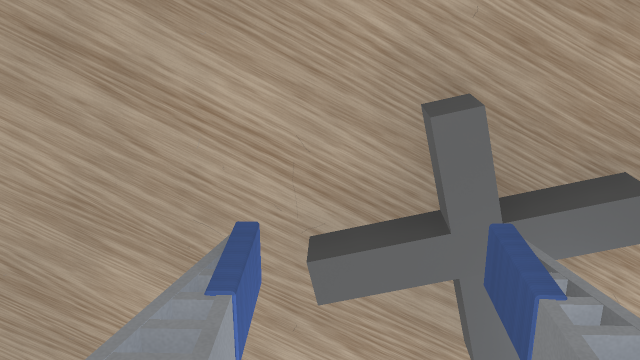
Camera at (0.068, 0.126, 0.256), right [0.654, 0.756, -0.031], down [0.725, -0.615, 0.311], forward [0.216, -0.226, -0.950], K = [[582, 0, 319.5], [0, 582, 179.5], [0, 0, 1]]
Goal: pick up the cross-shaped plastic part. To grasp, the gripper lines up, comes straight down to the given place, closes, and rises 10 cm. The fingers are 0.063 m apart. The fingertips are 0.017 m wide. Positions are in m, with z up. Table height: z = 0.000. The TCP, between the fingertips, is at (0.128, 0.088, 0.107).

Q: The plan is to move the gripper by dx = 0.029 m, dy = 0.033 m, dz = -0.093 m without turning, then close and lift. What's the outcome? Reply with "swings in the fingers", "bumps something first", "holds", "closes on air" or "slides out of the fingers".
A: holds

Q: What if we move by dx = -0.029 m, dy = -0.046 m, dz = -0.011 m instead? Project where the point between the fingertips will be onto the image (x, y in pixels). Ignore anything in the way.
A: (192, 261)

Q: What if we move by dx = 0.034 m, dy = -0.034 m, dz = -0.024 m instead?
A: (355, 349)
